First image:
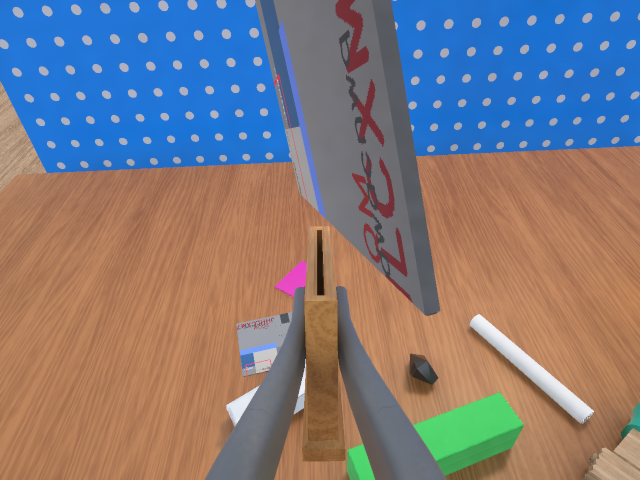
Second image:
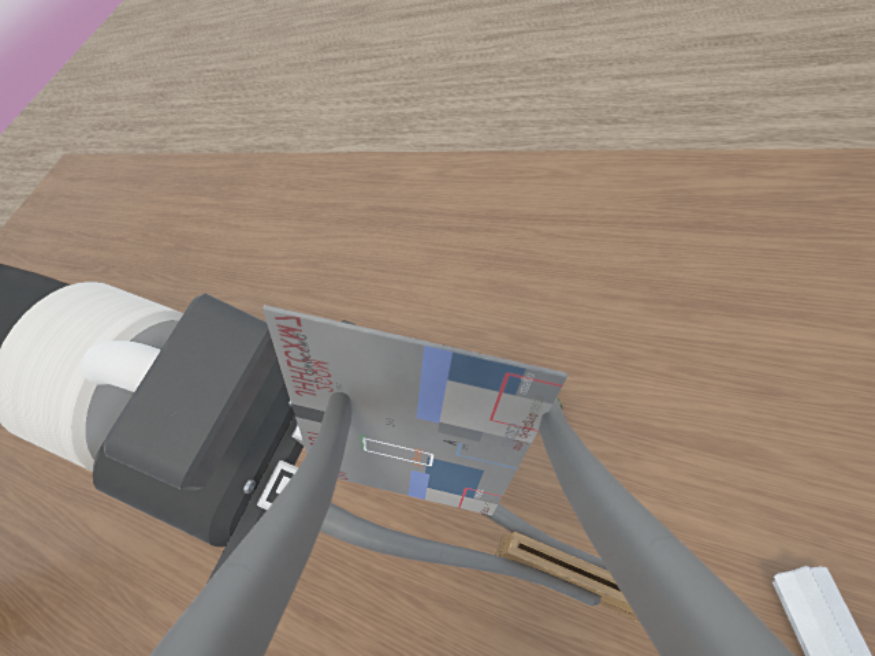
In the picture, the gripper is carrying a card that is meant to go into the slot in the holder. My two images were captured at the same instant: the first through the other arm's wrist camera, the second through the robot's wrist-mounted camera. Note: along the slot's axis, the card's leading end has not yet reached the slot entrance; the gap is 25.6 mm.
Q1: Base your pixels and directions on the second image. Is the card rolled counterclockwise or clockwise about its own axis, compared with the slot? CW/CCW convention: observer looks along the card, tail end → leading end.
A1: Counterclockwise

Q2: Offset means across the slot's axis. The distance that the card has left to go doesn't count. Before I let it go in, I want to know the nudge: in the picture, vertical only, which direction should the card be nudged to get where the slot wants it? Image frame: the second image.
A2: Down

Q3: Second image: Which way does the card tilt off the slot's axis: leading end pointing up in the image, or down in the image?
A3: Down

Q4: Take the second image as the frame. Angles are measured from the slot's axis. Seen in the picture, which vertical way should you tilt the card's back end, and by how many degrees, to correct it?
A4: Down, 10°

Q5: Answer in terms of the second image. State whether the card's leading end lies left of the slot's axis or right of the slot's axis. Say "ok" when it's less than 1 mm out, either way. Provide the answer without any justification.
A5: Left

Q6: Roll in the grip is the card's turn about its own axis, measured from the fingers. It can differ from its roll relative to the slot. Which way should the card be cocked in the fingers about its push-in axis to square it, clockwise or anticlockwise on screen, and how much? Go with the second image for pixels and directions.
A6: anticlockwise, 15°

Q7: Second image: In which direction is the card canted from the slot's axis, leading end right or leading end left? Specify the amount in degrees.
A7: Left, 5°

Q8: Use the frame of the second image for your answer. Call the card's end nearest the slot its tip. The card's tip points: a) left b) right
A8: a

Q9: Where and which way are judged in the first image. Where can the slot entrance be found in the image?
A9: [319, 253]

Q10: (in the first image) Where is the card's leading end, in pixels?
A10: [333, 223]

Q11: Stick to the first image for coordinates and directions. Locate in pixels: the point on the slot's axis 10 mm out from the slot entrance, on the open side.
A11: [319, 218]

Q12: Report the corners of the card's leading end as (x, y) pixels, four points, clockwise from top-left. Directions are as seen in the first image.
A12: [300, 195], [305, 194], [430, 304], [415, 308]

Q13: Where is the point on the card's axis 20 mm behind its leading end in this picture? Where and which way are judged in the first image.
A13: [293, 37]

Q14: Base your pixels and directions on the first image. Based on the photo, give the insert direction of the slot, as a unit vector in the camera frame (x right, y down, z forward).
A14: [0.02, 0.96, 0.27]

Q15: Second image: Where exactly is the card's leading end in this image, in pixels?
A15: [401, 492]

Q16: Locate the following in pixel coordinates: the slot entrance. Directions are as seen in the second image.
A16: [601, 580]

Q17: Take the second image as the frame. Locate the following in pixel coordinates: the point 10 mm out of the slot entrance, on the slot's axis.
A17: [608, 580]

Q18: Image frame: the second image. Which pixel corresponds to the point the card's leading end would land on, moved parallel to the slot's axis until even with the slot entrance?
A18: [407, 502]

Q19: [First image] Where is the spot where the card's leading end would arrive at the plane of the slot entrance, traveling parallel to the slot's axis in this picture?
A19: [335, 413]

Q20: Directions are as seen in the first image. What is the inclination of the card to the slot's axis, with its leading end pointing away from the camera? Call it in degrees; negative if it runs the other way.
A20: -1
